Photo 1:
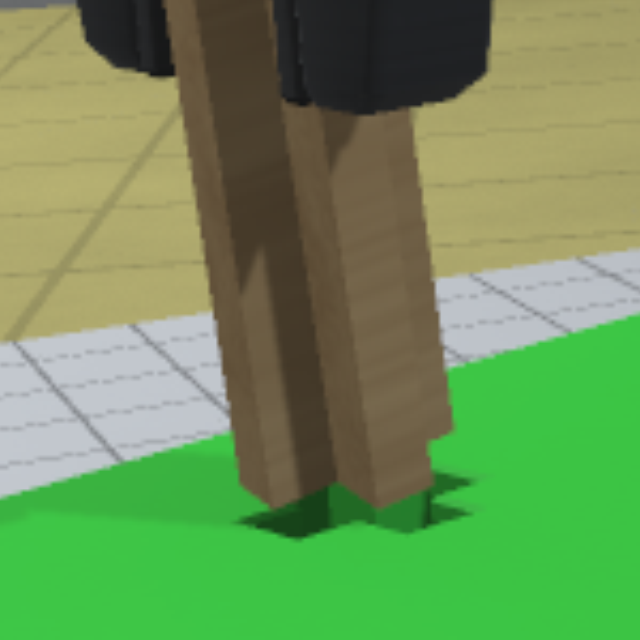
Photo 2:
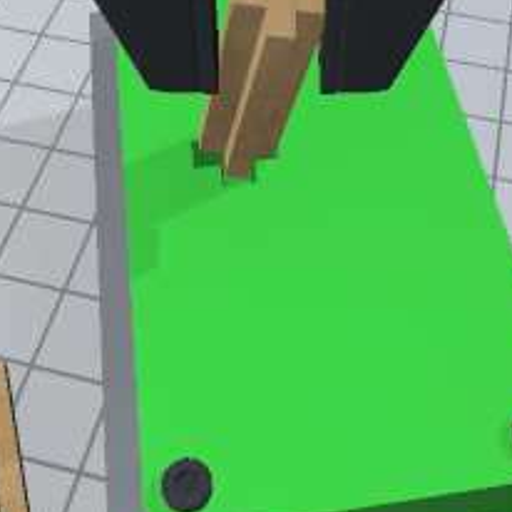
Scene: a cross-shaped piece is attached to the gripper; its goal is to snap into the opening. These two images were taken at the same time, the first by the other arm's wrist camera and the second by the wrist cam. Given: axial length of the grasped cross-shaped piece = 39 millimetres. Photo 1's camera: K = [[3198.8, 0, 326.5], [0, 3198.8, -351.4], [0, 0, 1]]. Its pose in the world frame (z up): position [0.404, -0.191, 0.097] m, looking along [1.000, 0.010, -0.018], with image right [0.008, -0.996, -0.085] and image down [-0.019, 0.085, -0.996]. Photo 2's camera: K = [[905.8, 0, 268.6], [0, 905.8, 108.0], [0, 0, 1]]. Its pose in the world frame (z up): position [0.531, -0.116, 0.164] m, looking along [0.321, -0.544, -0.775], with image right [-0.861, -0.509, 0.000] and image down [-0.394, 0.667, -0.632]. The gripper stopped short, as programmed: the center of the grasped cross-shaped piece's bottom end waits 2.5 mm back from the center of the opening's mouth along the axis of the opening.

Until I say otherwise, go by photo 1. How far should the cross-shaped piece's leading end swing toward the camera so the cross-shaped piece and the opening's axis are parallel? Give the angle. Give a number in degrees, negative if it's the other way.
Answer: 13
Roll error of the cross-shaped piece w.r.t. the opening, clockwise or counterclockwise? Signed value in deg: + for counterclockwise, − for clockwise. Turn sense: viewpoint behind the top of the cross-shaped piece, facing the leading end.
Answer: -9
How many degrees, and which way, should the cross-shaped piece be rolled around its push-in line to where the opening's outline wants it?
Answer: 9° counterclockwise.
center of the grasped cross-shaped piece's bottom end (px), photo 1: [348, 458]
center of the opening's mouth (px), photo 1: [365, 498]
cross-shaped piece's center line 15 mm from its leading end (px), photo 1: [311, 206]
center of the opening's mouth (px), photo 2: [236, 148]
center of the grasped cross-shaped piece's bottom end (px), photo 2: [236, 143]
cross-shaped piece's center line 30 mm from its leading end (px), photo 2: [269, 37]
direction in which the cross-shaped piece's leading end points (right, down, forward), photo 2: [-0.17, 0.49, 0.85]
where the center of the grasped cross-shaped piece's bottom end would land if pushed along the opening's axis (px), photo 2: [237, 153]
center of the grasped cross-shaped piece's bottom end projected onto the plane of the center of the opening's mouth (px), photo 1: [352, 503]
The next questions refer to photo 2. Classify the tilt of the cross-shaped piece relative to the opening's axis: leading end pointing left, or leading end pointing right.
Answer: left
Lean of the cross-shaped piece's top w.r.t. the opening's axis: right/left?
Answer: right
